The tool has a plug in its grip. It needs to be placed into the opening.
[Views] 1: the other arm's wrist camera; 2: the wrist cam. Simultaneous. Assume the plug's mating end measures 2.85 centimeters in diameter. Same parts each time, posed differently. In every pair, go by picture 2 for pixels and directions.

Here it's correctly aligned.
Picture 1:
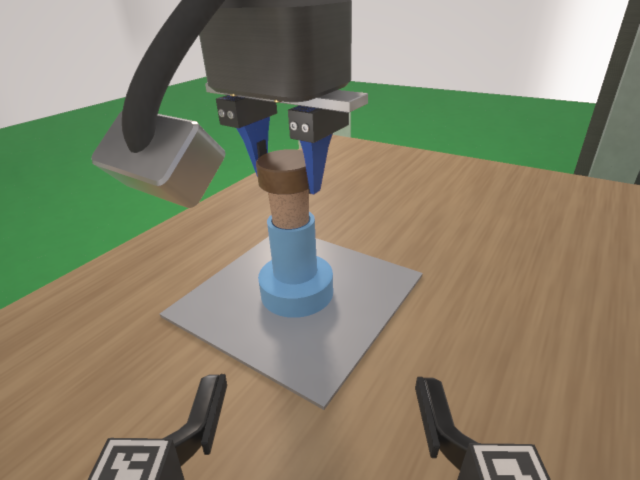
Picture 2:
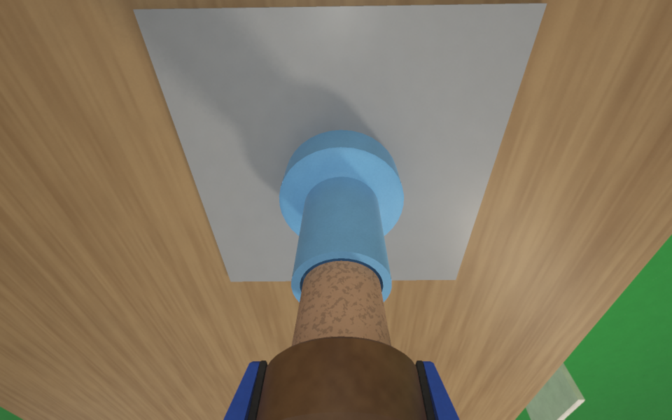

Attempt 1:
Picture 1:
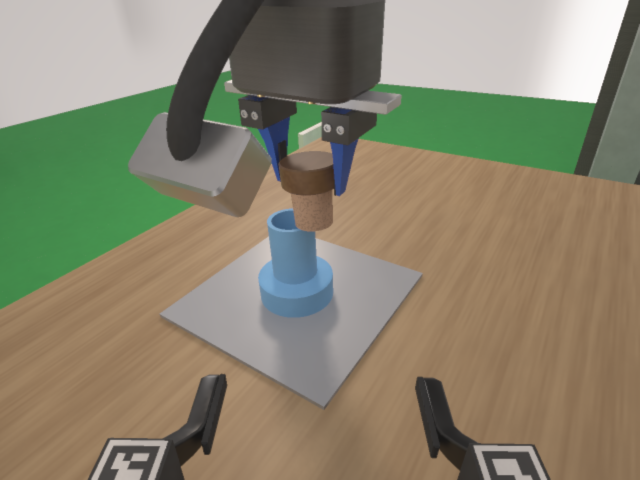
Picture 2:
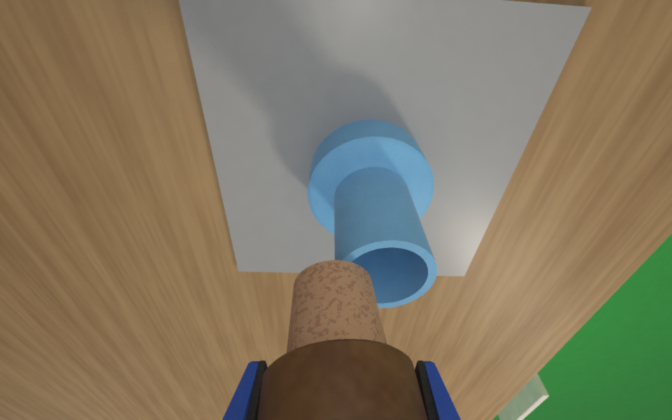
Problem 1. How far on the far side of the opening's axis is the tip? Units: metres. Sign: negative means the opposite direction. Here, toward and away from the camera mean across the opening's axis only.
+0.0012

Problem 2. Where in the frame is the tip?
(332, 286)
